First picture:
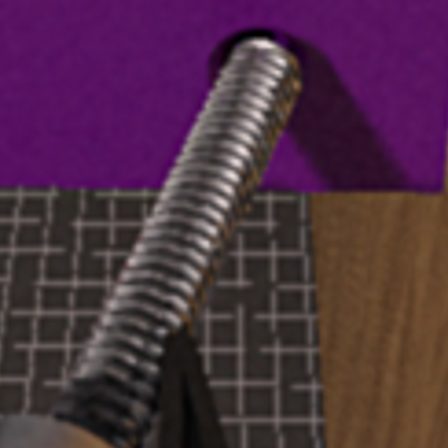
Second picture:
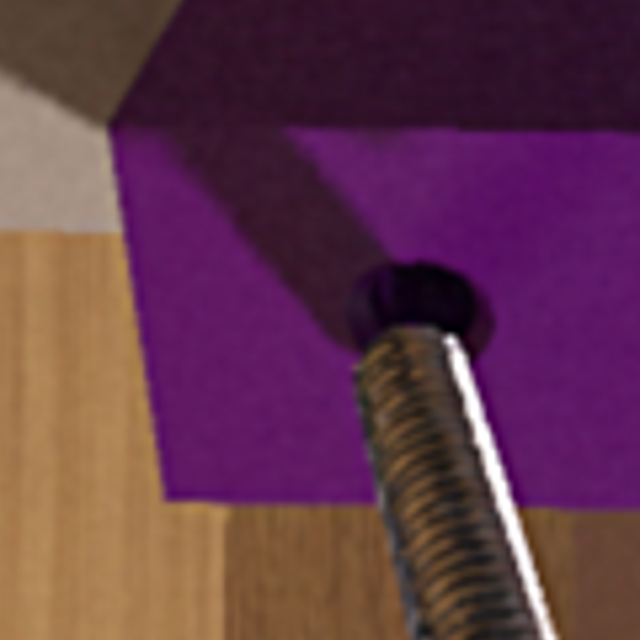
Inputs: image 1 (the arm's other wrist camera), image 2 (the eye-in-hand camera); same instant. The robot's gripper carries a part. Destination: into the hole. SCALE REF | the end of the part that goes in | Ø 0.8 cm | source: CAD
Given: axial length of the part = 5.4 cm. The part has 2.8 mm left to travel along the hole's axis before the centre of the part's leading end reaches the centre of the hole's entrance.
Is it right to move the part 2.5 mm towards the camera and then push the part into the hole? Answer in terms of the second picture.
Not yet. Tilt the part's tail end 18.1 degrees left and 10.5 degrees away from the camera, pivoting on its tip. Then make that move, and slide it straight in.
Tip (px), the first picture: [267, 68]
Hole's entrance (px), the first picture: [259, 69]
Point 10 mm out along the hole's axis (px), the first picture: [262, 135]
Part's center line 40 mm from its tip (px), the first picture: [106, 413]
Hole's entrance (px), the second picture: [420, 317]
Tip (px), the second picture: [405, 369]
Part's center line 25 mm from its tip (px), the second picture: [471, 606]
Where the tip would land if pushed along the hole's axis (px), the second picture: [413, 343]
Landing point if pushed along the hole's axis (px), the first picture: [266, 50]
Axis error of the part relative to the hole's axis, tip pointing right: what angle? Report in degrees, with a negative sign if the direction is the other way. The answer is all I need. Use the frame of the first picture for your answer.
20.6
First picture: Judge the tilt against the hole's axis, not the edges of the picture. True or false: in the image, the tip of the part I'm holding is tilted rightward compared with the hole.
True
